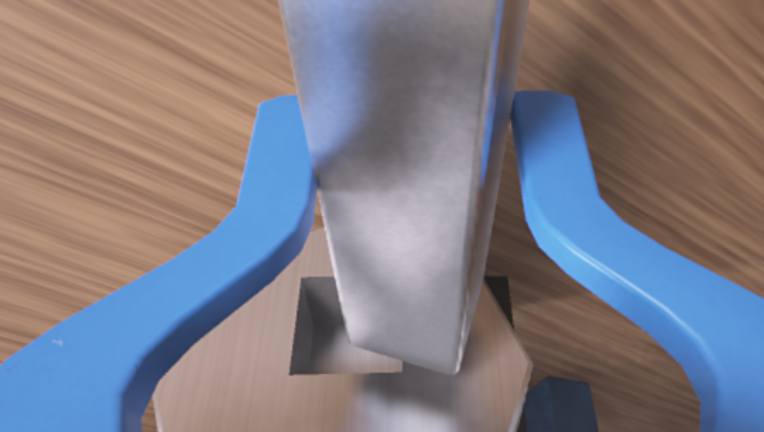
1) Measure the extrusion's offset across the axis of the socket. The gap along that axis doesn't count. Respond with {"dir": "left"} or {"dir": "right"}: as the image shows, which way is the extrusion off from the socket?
{"dir": "right"}
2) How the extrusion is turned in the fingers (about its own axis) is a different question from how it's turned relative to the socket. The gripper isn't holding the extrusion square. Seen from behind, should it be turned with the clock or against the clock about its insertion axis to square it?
It should be turned against the clock.
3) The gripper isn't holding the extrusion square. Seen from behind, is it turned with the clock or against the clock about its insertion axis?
It's turned with the clock.
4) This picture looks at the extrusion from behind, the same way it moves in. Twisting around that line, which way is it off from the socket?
Clockwise.
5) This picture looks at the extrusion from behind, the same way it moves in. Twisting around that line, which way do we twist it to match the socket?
Counterclockwise.
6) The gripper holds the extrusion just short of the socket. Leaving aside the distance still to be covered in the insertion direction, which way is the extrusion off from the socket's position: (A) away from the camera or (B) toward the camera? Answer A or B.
B
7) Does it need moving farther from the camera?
Yes.
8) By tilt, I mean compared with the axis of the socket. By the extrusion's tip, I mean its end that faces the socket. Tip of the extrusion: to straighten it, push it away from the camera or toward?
Toward
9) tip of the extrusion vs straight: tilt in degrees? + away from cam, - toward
+5.3°
